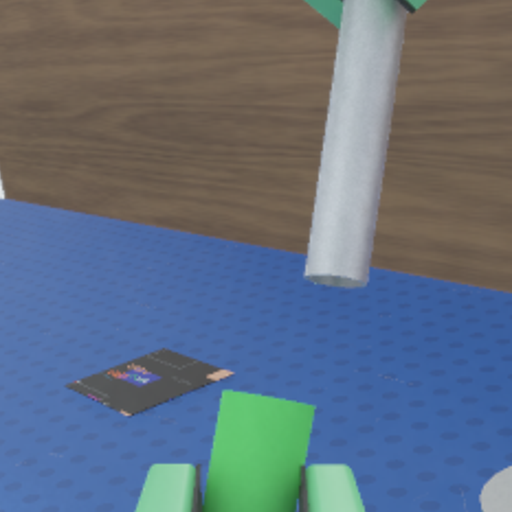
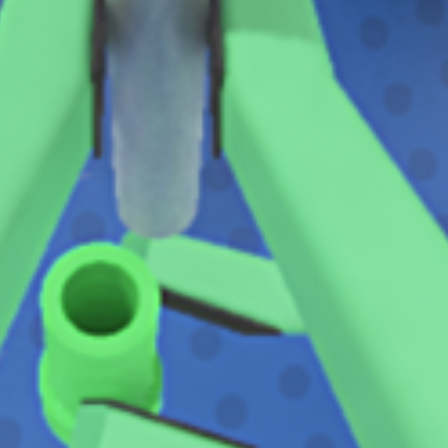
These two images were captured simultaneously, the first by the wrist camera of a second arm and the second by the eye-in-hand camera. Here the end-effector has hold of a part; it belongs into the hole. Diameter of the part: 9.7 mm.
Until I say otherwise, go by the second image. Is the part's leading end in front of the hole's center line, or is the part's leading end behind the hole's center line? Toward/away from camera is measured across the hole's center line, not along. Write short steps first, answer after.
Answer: The second image: leading end at x=157, y=201, hole at x=100, y=298
The first image: leading end at x=335, y=281, hole at x=269, y=398
Let g be the gap along the axis, d the offset away from the second image's camera, and s the offset to the right in the second image
s ≈ 6.7 mm
In the second image it looks 11.4 mm out along the axis: 0.34 g + 0.94 d - 0.04 s = 11.4
In the first image it looks 19.5 mm out along the axis: 1.0 g - 0.01 d + 0.03 s = 19.5
Solving: g = 19.4 mm, d = 5.4 mm
So: behind

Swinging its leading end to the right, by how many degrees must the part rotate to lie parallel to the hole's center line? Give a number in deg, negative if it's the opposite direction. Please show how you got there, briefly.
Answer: Leading end at x=157, y=201
30 mm back along its center line: x=157, y=93
If it were straight, that would be at x=164, y=85
The difference has a component of 7.7 px to the left
At about 9.67 px/mm, that's 7.7 / 9.67 = 0.8 mm
Its tail end leans asin(0.8 / 30) = 2° that way, so its leading end points to the right
So: -2

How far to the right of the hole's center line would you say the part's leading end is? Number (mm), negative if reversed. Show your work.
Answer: Leading end at x=157, y=201, hole at x=100, y=298
Gap along the axis ≈ 19.3 mm
Pushed straight in, it lands at x=153, y=260
Its miss has a component of 51.4 px to the right
Scale that way ≈ 7.71 px/mm
Offset = 51.4 / 7.71 = 6.7 mm
So: +6.7

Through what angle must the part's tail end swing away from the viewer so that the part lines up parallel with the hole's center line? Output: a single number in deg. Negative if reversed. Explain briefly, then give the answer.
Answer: If it were straight, the part would be seen about 23° from end-on
It's seen about 22° from end-on
Its tail end leans 23 - 22 = 1° toward the viewer, so its leading end points away from the viewer
So: +1
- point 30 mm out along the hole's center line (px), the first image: x=302, y=212
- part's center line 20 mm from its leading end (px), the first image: x=354, y=151
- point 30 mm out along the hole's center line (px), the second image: x=99, y=206
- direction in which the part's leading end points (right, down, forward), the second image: [0.04, 0.47, 0.88]
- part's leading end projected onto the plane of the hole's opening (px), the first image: x=312, y=405
